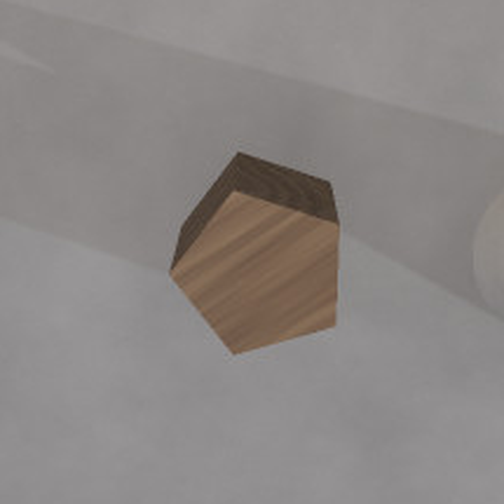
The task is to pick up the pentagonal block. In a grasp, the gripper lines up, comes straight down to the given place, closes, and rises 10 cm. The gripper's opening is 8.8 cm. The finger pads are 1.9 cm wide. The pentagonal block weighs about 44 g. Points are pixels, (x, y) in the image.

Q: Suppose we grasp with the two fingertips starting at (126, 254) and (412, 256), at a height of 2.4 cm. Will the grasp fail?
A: No.
